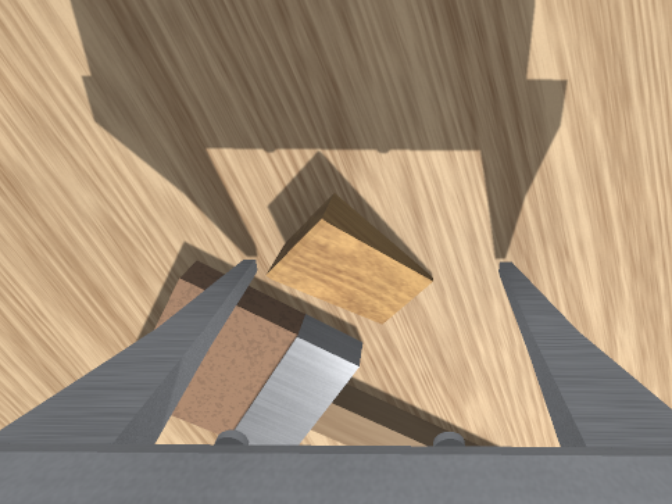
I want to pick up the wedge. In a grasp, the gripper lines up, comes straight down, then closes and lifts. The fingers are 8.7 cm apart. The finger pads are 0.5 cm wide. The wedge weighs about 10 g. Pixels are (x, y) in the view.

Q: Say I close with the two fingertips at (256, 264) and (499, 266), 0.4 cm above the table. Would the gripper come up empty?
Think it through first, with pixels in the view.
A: Way in: clear.
The fingers overlap it by 1.5 cm from their tips.
Width at the pads: 4.1 cm
Once gripped, the pads press on it about 20° from head-on.
Weight: about 10 g
Center of mass: (344, 260), 0.4 cm horizontally from the middle of where it's gripped
The pads can hold that.
Answer: No.
